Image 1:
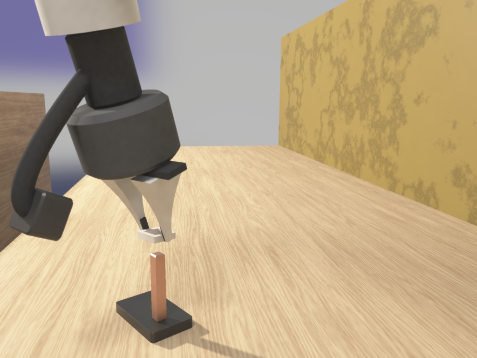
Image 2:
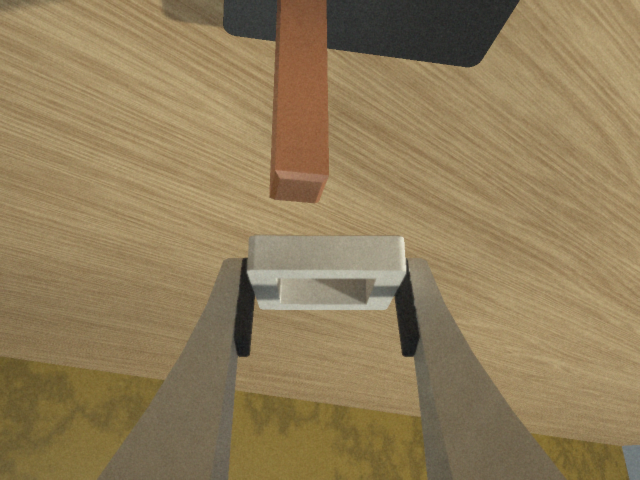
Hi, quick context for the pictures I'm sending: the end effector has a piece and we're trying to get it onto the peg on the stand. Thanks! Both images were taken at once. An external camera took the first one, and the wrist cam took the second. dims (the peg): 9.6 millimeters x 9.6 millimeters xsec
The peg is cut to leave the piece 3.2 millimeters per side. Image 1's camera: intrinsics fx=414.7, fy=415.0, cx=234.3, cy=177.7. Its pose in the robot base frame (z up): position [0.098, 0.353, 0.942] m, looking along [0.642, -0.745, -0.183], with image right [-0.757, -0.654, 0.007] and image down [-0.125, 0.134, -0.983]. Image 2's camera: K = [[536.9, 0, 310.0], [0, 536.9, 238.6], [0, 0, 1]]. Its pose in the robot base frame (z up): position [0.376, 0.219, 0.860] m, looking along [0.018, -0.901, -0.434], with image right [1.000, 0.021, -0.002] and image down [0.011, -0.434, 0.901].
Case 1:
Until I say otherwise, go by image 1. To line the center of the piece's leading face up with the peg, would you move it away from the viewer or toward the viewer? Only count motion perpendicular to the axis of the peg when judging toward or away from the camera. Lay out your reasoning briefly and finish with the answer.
Image 1: leading end at [156, 238], peg at [157, 253]
Image 2: leading end at [324, 260], peg at [298, 191]
Let g be the gap along the axis, d the offset away from image 1's camera, and s the offset to the right in image 1
s ≈ -0.6 mm
In image 1 it looks 13.6 mm out along the axis: 0.94 g + 0.35 d = 13.6
In image 2 it looks 4.9 mm across the axis (right is positive): 0.79 d - 0.61 s = 4.9
Solving: g = 12.3 mm, d = 5.7 mm
Answer: toward
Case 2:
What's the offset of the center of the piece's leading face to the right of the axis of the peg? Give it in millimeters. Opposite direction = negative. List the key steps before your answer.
Leading end at [156, 238], peg at [157, 253]
Gap along the axis ≈ 12.3 mm
Pushed straight on, it lands at [156, 251]
Its miss has a component of 0.7 px to the left
Scale that way ≈ 1.15 px/mm
Offset = 0.7 / 1.15 = 0.6 mm
Answer: -0.6
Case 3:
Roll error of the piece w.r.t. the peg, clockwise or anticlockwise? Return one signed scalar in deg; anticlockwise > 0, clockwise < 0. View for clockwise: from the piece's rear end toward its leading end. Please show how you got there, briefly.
Across its leading end, its midline runs from [145, 240] to [166, 235]
Matched to the peg, that would run from [143, 240] to [168, 236]
So it's rolled about 10° anticlockwise
Answer: 10
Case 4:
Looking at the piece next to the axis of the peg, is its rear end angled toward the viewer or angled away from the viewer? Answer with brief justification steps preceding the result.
If it were straight, the piece would be seen about 71° from end-on
It's seen about 74° from end-on
Its rear end leans 74 - 71 = 3° away from the viewer, so its leading end points toward the viewer
Answer: away
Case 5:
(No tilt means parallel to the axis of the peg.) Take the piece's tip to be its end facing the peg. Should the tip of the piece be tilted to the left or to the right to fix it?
The tip should be tilted to the right.
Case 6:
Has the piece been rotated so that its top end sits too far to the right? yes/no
yes
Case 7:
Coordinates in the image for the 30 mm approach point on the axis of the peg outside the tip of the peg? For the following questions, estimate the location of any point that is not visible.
[156, 220]
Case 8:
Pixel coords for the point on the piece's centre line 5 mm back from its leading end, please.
[156, 232]
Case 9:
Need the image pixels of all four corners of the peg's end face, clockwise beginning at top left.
[151, 253], [159, 251], [163, 253], [155, 255]
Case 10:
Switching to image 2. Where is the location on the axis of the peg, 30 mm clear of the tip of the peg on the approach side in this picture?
[295, 354]
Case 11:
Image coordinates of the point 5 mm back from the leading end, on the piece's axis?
[324, 287]
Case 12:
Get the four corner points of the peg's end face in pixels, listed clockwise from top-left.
[279, 178], [322, 182], [314, 203], [274, 199]
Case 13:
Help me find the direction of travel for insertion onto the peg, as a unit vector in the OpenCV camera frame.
[0.00, -0.90, 0.43]
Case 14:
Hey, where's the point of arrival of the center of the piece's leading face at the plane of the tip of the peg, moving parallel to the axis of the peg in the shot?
[324, 199]
